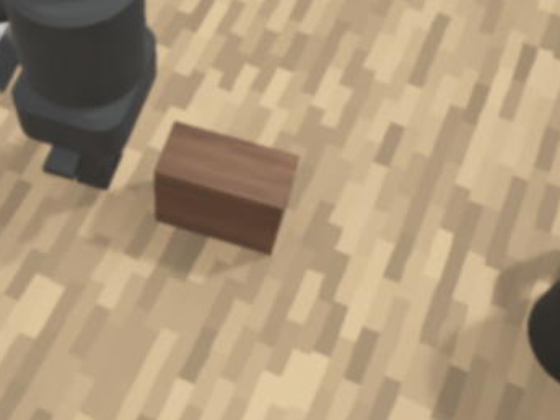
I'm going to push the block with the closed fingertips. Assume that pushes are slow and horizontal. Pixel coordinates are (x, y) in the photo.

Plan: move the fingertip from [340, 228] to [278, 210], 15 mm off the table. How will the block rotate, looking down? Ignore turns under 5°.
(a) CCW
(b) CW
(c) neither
c
